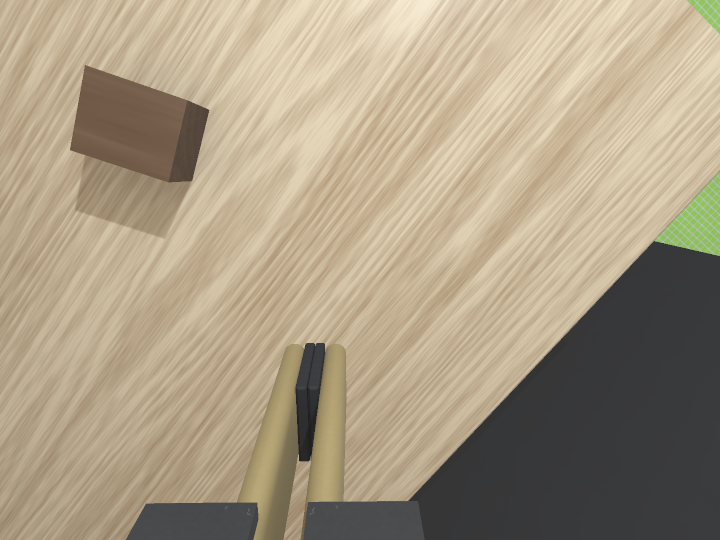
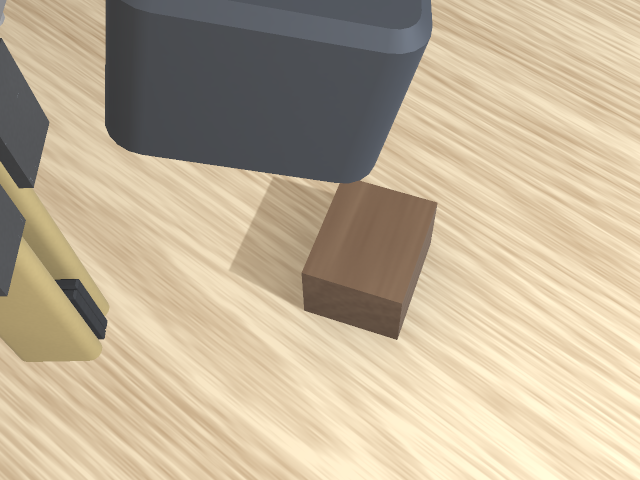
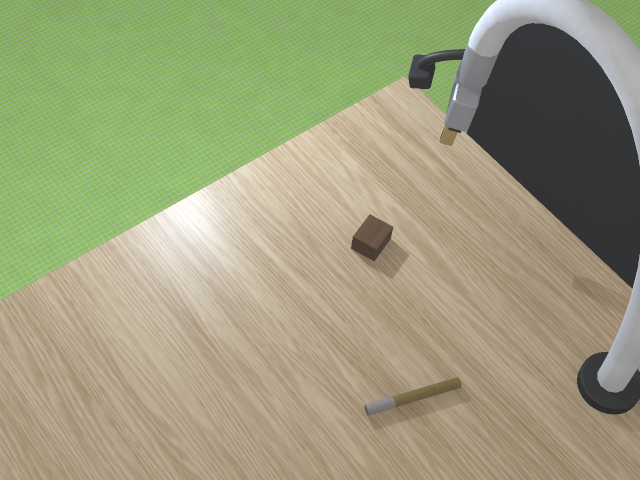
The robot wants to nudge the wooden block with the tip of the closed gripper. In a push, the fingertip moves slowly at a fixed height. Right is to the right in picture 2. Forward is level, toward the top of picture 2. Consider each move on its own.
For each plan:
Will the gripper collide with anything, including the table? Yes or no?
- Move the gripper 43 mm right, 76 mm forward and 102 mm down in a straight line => No
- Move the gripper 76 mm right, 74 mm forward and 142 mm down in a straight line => Yes
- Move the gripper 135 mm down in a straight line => No
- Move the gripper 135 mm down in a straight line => No
